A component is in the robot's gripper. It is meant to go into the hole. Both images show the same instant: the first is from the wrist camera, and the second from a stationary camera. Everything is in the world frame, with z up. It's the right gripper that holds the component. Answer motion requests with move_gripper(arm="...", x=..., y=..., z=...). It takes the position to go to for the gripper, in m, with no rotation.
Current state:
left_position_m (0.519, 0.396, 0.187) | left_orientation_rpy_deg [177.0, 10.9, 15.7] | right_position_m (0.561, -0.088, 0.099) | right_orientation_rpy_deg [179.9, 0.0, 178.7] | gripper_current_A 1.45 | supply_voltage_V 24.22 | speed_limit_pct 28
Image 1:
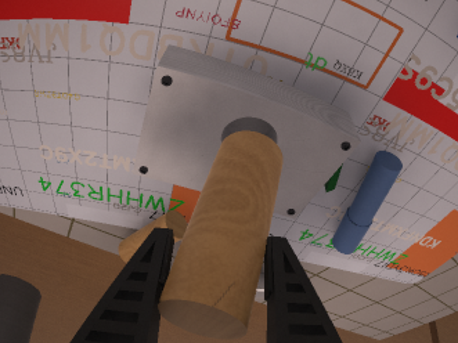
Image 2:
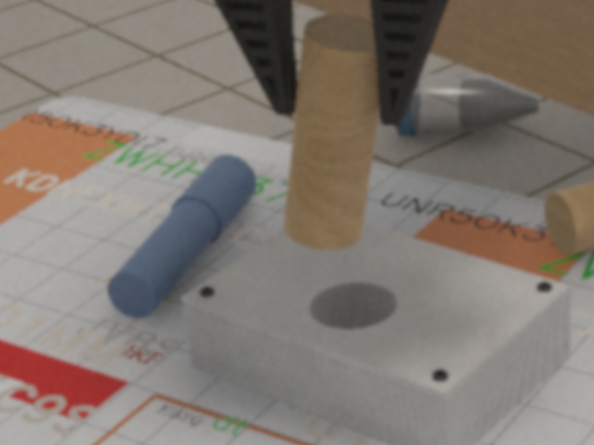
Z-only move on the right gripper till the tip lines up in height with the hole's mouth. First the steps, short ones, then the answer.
Now at (0.561, -0.088, 0.099)
Move by (0.000, 0.000, -0.038)
x: 0.561 + 0.000 = 0.561
y: -0.088 + 0.000 = -0.088
z: 0.099 - 0.038 = 0.061
=> move_gripper(arm="right", x=0.561, y=-0.088, z=0.061)
